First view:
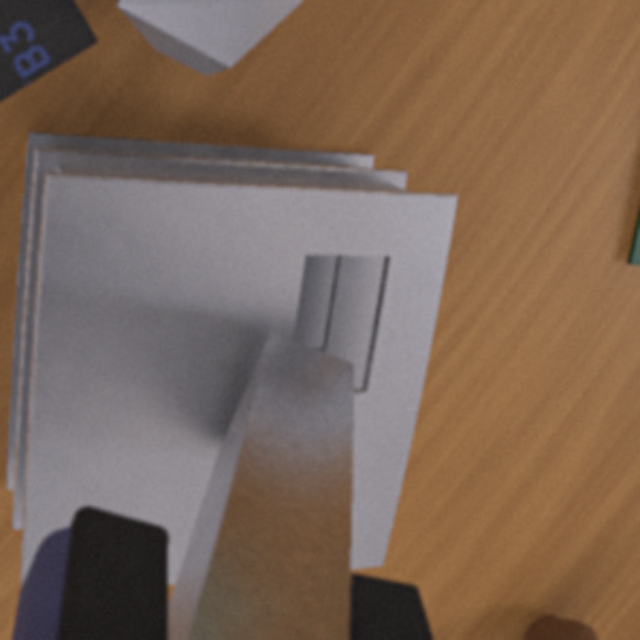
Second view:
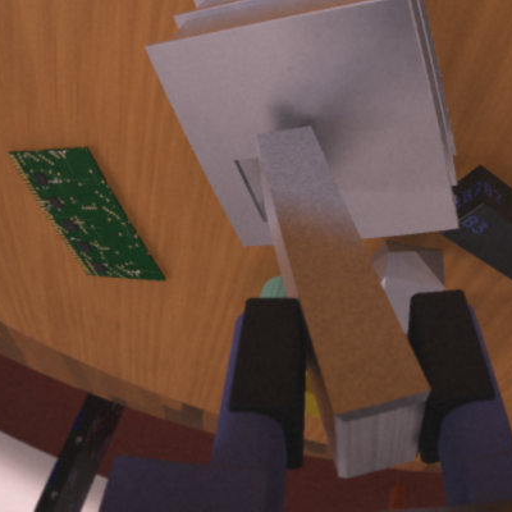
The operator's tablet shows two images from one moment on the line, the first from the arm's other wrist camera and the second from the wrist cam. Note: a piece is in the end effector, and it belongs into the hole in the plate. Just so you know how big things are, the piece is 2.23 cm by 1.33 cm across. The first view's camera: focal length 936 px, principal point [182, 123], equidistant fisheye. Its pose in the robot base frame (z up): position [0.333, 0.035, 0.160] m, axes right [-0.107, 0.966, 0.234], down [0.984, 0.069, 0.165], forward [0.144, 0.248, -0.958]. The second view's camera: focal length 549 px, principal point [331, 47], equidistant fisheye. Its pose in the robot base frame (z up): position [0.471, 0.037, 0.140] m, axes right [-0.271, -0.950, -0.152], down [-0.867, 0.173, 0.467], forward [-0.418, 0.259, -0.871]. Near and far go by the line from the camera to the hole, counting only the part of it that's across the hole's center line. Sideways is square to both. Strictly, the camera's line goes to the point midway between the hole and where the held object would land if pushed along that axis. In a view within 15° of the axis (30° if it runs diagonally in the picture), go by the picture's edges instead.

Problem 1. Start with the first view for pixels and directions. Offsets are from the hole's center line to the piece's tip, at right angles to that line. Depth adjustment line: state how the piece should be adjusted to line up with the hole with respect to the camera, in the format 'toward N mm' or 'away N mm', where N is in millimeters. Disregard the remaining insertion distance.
toward 1.7 mm

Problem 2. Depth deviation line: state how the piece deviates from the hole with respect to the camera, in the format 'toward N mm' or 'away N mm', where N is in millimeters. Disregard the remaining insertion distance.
away 1.7 mm

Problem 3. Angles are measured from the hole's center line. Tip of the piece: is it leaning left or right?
Right.

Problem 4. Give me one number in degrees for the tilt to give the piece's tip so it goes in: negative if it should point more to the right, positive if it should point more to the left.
+16°

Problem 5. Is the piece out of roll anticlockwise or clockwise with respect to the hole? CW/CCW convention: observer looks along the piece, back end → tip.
clockwise

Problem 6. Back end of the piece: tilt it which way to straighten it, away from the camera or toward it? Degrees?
Away from the camera, 18°

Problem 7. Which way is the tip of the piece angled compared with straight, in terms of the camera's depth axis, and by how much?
Away from the camera, 18°

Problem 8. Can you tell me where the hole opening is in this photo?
[337, 326]

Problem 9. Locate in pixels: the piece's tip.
[284, 407]

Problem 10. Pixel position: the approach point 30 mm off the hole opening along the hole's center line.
[425, 409]

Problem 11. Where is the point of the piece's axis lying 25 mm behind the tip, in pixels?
[270, 485]

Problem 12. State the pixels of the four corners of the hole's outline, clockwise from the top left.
[305, 254], [390, 256], [366, 392], [284, 395]

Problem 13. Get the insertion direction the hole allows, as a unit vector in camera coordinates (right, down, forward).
[-0.23, -0.17, 0.96]

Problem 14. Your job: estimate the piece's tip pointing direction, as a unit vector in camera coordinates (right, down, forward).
[0.17, -0.12, 0.98]

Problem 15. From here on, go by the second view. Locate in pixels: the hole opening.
[273, 190]

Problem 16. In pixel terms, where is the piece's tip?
[286, 166]

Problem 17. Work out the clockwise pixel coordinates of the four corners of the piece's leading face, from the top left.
[259, 135], [306, 128], [310, 194], [267, 201]

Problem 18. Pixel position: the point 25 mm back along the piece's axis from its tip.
[307, 230]

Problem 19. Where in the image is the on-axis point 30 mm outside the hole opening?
[243, 275]

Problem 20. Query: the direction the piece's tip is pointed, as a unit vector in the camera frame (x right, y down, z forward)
[-0.24, -0.36, 0.90]

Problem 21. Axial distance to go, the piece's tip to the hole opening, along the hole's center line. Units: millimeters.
4.7 mm

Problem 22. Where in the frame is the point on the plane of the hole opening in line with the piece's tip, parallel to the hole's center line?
[290, 154]

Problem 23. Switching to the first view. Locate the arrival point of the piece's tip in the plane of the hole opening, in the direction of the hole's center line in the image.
[275, 394]

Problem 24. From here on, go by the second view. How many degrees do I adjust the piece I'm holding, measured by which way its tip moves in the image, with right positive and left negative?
20°

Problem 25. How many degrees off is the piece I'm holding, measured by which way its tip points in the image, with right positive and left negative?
-20°
